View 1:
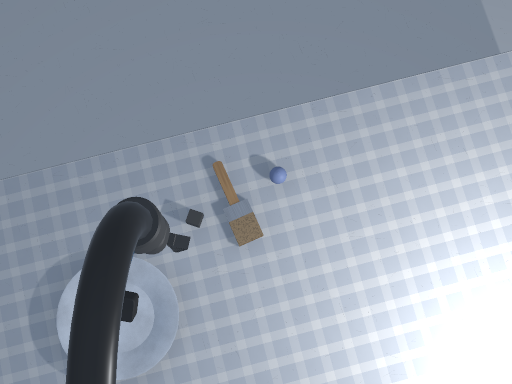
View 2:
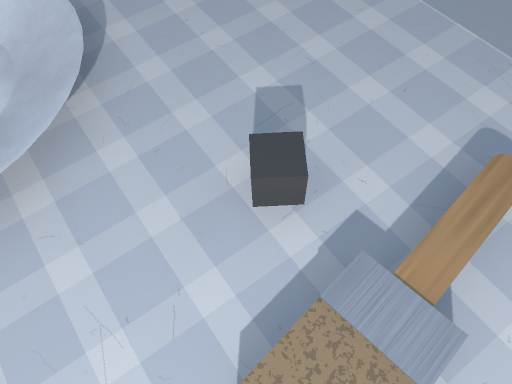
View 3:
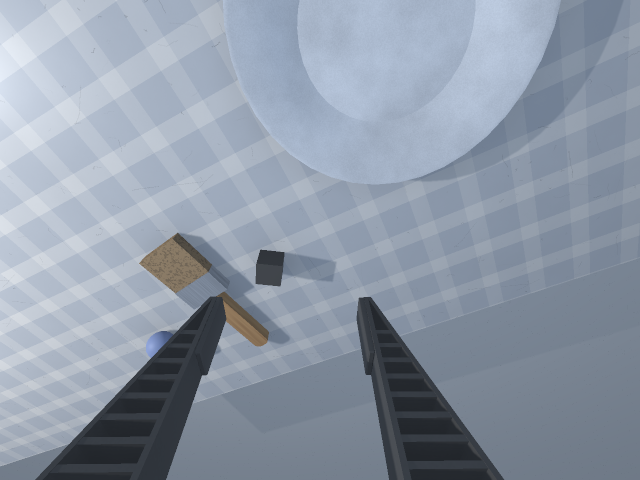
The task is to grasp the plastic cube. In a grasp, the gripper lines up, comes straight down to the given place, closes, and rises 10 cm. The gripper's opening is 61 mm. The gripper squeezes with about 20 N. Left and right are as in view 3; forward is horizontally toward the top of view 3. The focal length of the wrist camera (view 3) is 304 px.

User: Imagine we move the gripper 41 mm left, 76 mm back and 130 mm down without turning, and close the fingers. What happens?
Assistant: It's held firmly, and lifts cleanly.

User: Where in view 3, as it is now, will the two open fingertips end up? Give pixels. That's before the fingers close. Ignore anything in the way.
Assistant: (228, 273) and (292, 273)

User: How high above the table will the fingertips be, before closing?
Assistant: 17 mm

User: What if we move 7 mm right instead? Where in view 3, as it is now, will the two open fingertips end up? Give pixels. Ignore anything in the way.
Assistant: (240, 308) and (373, 308)

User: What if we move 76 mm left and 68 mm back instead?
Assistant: (108, 399) and (216, 398)

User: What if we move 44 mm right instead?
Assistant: (321, 306) and (452, 307)

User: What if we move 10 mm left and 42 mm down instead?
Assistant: (226, 257) and (332, 257)
